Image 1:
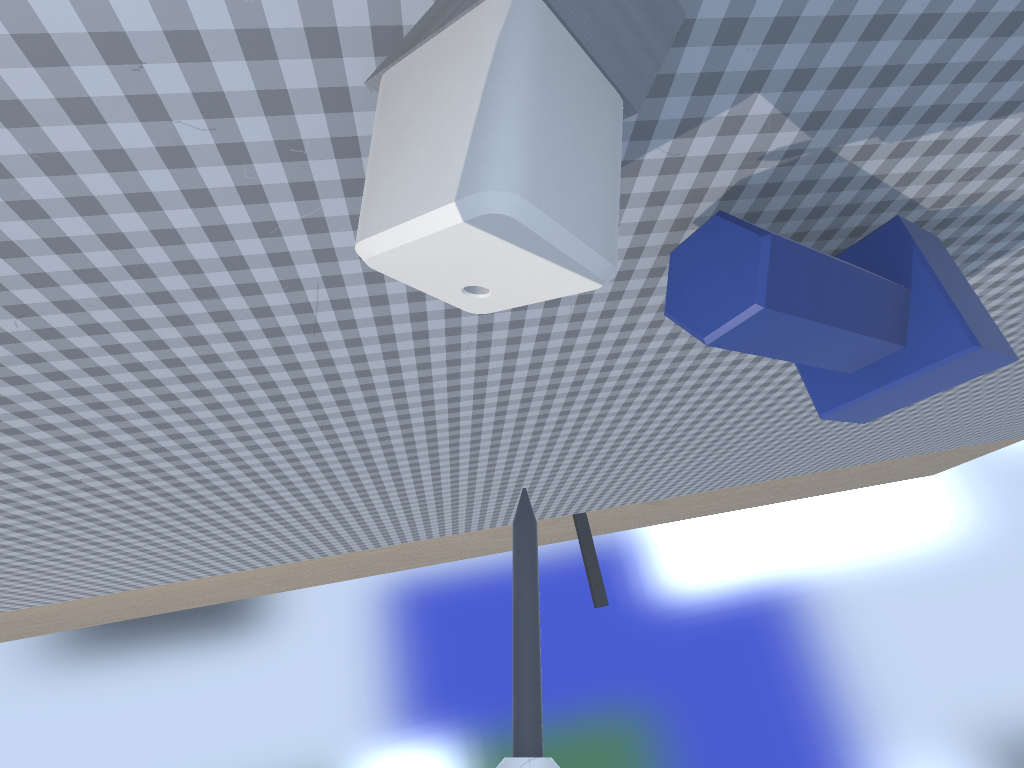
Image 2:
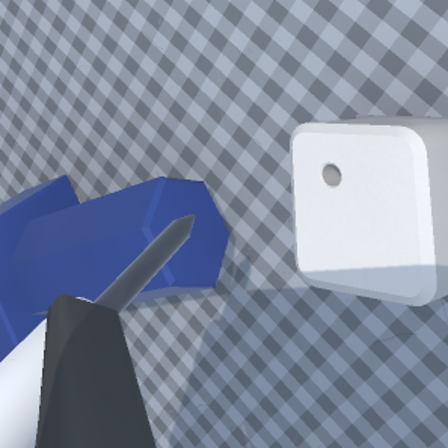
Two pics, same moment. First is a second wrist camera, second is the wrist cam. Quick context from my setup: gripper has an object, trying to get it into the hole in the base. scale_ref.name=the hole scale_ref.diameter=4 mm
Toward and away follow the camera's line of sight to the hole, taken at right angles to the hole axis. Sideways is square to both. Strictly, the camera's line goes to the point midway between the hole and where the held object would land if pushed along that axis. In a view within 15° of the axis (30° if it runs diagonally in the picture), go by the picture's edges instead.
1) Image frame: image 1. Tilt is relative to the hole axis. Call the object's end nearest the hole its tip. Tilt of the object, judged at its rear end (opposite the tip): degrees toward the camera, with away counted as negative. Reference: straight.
21°

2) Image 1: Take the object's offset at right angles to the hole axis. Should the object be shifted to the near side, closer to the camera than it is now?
Yes

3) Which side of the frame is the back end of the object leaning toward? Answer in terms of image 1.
Right

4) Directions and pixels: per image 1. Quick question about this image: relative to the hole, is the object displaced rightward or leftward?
It's displaced rightward.

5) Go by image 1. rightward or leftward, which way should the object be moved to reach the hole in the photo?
leftward
